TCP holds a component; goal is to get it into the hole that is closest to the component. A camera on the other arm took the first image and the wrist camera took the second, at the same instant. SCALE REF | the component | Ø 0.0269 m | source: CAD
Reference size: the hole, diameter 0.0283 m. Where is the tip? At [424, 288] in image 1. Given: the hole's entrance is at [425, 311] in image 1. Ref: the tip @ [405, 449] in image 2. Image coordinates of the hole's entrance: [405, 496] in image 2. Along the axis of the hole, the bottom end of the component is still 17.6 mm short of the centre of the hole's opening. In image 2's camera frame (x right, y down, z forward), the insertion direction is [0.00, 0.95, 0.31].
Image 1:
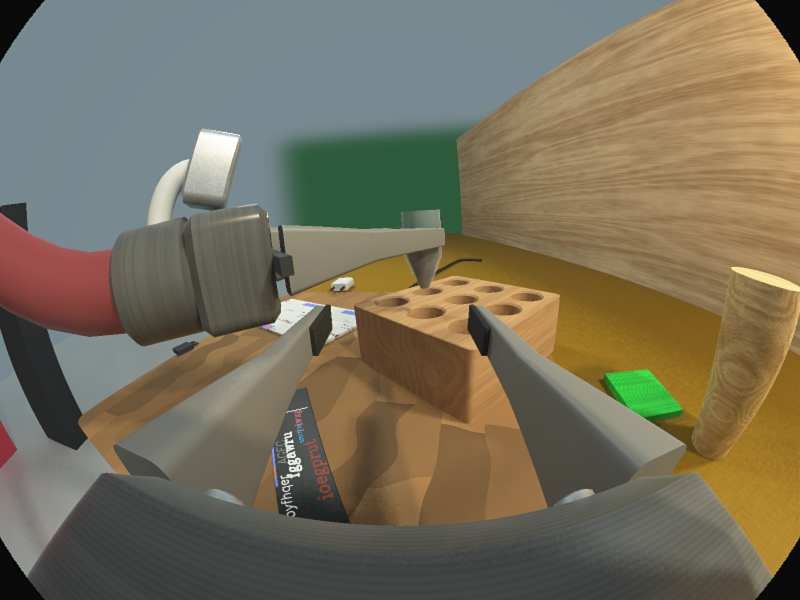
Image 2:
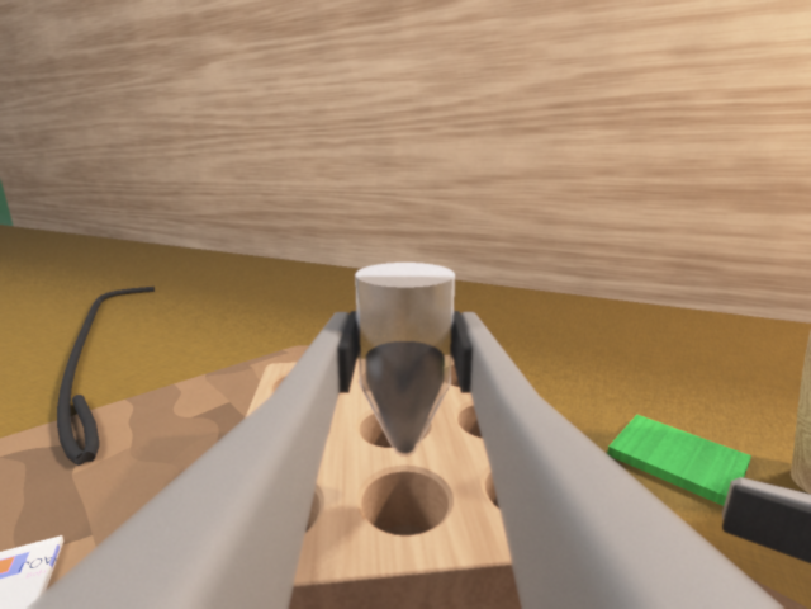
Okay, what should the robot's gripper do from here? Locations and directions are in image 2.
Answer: It's lined up and straight, so slide it straight in.

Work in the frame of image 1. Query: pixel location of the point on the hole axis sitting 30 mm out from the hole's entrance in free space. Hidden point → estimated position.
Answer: [423, 272]

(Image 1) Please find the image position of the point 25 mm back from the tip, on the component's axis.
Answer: [423, 254]

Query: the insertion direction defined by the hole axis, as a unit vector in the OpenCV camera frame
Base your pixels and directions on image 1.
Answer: [0.07, 0.95, 0.29]

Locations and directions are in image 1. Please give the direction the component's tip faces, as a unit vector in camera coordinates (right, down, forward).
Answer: [0.07, 0.95, 0.29]

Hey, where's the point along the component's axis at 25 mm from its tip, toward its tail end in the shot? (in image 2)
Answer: [405, 377]

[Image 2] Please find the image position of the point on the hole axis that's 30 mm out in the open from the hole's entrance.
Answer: [405, 415]

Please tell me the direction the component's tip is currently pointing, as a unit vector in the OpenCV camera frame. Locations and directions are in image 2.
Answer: [0.00, 0.95, 0.31]

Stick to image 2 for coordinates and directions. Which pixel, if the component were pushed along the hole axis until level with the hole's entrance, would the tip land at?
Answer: [405, 496]

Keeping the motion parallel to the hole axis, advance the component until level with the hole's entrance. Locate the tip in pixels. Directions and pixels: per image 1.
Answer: [426, 311]
